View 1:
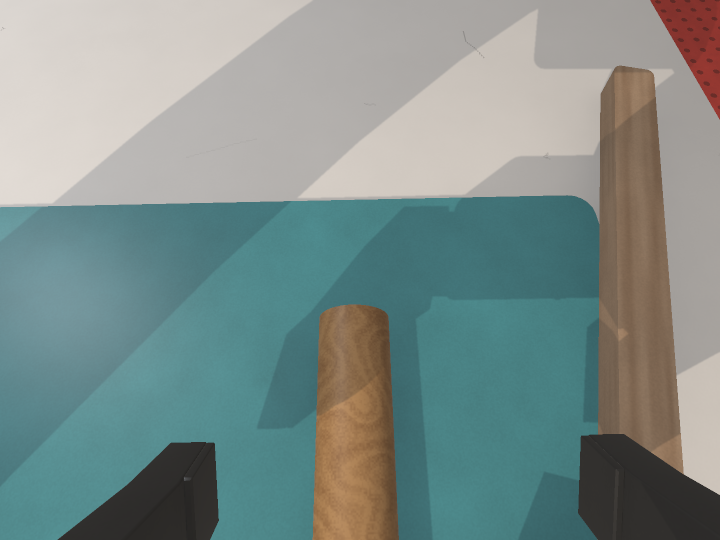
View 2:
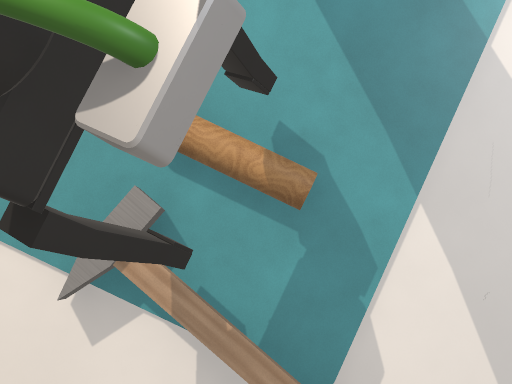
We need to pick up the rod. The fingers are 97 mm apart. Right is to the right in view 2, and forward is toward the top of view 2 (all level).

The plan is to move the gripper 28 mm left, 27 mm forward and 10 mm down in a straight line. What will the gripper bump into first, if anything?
The hammer
